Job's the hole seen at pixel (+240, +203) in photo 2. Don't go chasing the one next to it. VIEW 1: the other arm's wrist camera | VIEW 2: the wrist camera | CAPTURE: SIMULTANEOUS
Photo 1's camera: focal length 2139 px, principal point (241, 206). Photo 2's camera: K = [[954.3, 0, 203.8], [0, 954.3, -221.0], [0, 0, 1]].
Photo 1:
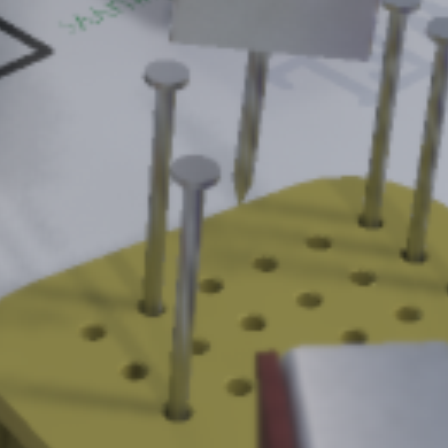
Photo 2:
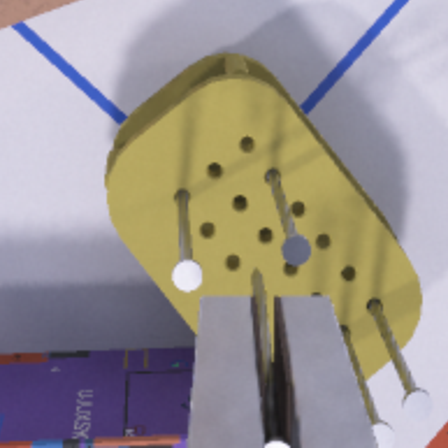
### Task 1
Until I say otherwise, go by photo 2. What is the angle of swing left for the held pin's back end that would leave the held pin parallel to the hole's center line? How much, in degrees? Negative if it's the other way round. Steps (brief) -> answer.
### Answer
Tip at (255, 268)
30 mm back along its center line: (265, 362)
If it were straight, that would be at (275, 357)
The difference has a component of 10.5 px left
At about 6.12 px/mm, that's 10.5 / 6.12 = 1.7 mm
Its back end leans asin(1.7 / 30) = 3° that way, so its tip points right
Final answer: -3
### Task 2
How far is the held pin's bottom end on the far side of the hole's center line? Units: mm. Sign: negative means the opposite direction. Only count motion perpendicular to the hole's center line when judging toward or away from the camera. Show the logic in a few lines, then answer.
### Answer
Photo 2: tip at (255, 268), hole at (240, 203)
Photo 1: tip at (239, 204), hole at (194, 345)
Let g be the gap along the axis, d the offset away from photo 2's camera, and s the offset to the right in photo 2
s ≈ 0.3 mm
In photo 2 it looks 11.9 mm out along the axis: 0.39 g + 0.92 d = 11.9
In photo 1 it looks 16.9 mm out along the axis: 0.78 g + 0.14 d + 0.61 s = 16.9
Solving: g = 20.7 mm, d = 4.2 mm
Final answer: 4.2
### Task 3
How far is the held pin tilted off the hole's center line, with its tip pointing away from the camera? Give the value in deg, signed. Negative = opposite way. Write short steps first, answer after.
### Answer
If it were straight, the held pin would be seen about 26° from end-on
It's seen about 27° from end-on
Its back end leans 27 - 26 = 1° farther from the camera, so its tip points closer to the camera
Final answer: -1
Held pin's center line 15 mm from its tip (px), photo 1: (253, 100)
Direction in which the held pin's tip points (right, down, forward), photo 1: [-0.10, 0.78, 0.61]
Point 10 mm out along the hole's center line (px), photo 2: (244, 223)
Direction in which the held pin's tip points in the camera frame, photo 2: [0.00, 0.00, 1.00]
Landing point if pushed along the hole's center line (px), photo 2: (245, 222)
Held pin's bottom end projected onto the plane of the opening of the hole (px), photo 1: (227, 341)
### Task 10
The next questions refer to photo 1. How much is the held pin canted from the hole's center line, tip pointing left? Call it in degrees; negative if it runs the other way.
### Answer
2
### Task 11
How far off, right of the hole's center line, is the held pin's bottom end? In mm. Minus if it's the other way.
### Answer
4.0
